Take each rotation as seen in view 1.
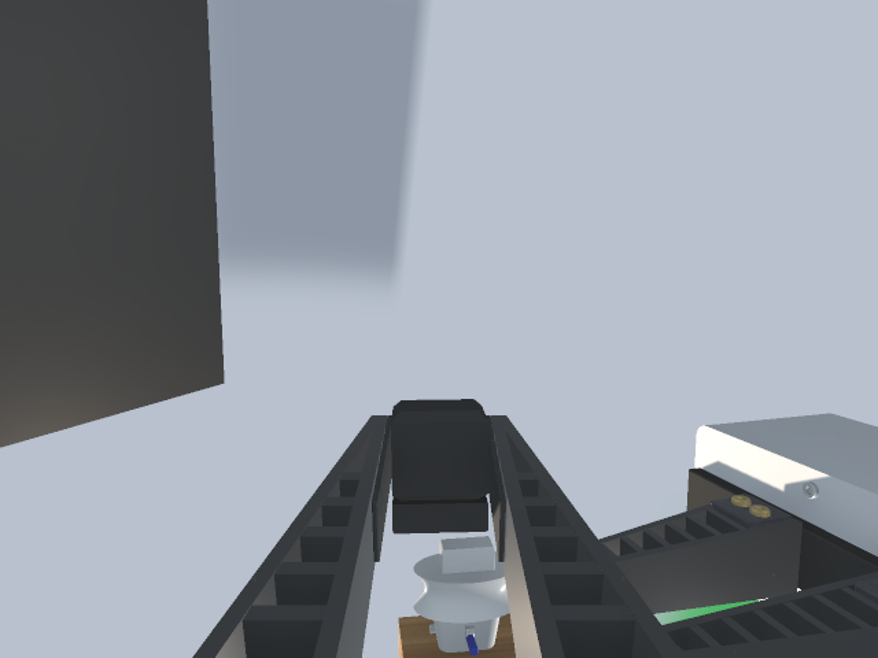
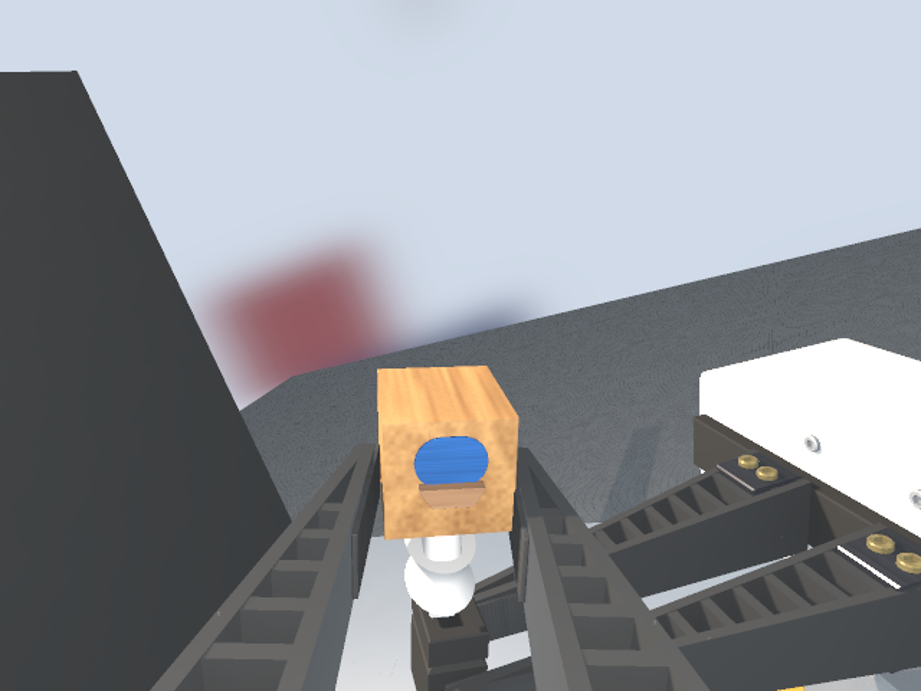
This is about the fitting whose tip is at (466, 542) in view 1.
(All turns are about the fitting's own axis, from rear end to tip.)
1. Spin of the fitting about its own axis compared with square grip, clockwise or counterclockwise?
clockwise
